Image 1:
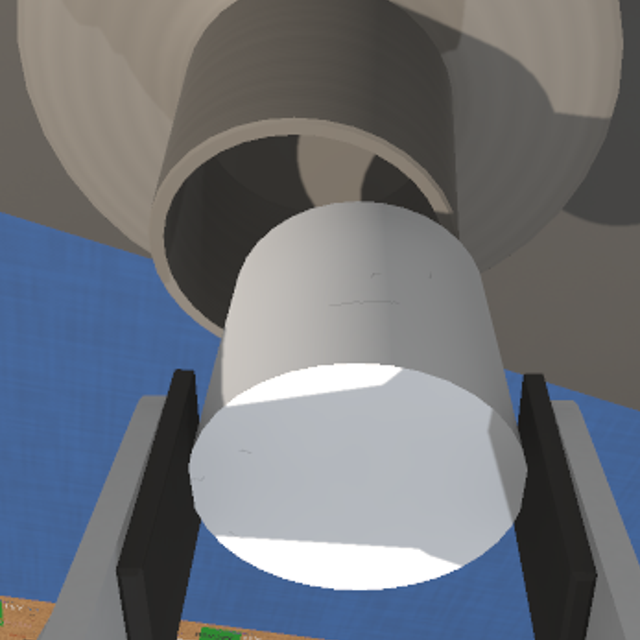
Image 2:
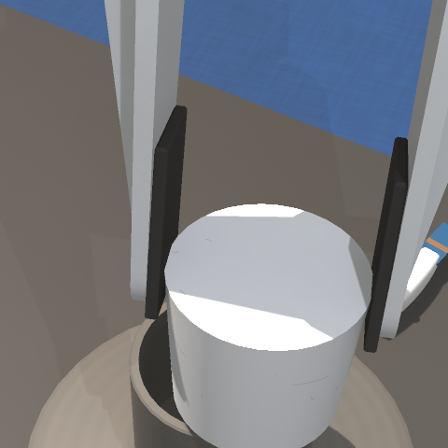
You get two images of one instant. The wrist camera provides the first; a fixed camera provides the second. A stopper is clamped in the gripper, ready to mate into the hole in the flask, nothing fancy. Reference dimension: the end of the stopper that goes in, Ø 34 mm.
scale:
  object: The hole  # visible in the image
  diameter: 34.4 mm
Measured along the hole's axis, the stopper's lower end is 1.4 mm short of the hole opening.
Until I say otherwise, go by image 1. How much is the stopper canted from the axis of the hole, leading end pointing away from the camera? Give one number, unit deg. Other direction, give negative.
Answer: +4.3

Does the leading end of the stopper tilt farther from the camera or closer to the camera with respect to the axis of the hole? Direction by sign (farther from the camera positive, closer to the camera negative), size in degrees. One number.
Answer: +4.3

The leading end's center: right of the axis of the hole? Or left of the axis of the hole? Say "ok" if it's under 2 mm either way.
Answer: right

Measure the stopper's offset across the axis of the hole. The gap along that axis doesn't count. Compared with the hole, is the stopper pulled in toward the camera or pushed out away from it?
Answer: Pushed out

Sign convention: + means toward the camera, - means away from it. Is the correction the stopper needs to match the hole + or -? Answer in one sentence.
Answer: The correction is +.

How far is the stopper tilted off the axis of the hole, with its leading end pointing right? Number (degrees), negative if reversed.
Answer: -1.0
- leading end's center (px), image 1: (359, 308)
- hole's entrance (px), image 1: (304, 255)
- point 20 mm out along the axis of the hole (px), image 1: (292, 373)
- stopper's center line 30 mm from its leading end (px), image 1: (357, 484)
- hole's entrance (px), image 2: (226, 357)
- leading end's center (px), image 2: (256, 387)
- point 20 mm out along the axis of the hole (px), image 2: (228, 290)
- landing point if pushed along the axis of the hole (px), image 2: (255, 392)
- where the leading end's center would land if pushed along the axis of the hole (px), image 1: (360, 301)
